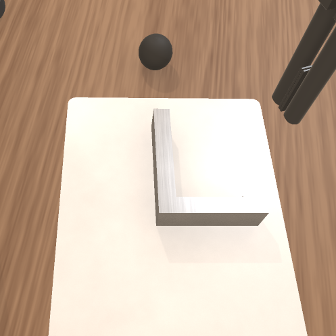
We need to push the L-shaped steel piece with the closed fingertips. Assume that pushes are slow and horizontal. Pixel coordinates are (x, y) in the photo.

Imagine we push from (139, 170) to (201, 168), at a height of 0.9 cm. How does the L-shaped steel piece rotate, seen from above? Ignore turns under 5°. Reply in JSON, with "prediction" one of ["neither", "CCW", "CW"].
{"prediction": "CW"}
